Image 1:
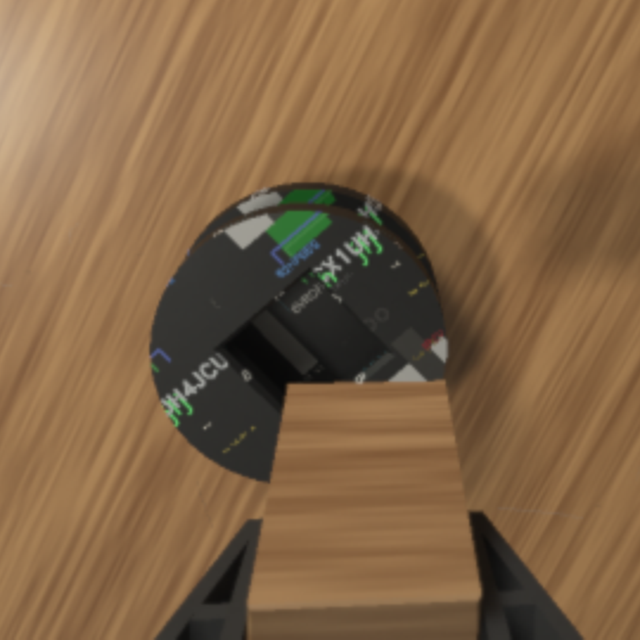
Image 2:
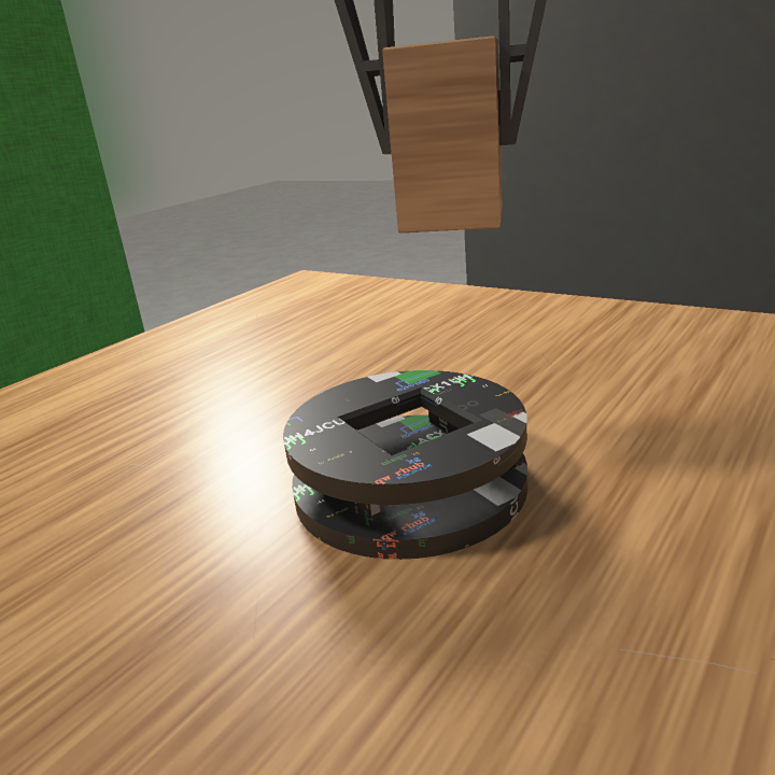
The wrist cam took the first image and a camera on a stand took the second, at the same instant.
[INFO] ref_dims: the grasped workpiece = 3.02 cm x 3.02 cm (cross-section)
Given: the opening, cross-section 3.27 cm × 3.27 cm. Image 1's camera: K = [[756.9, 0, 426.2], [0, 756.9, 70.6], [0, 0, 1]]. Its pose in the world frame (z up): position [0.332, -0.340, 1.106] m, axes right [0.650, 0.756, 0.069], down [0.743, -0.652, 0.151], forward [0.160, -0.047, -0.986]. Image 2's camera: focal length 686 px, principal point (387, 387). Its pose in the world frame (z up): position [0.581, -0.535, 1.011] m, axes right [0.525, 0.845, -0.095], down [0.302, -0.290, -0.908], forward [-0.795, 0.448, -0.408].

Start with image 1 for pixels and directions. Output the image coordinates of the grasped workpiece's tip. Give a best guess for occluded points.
(366, 451)

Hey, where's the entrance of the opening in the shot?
(305, 352)

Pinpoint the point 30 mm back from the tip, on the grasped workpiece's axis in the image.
(365, 576)

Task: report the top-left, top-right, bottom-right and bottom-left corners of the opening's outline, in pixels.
(221, 349), (309, 274), (387, 355), (301, 428)

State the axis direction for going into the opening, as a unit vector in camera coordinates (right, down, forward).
[-0.07, -0.15, 0.99]

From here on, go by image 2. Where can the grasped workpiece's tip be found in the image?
(452, 220)

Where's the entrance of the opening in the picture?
(407, 418)

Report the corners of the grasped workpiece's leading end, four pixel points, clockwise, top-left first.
(413, 213), (500, 208), (498, 227), (400, 233)

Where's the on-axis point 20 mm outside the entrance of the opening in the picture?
(402, 364)

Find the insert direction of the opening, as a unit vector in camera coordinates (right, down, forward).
[0.09, 0.91, 0.41]

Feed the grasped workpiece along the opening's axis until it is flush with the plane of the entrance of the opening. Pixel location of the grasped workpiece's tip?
(462, 400)

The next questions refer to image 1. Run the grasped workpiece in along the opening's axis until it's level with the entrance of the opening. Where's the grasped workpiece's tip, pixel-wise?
(368, 305)

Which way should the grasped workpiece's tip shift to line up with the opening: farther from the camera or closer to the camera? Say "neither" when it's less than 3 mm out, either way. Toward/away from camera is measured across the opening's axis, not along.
Farther

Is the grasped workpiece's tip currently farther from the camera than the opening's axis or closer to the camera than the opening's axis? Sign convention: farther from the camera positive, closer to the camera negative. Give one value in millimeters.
-15

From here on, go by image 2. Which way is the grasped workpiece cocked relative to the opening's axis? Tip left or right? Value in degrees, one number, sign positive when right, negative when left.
0
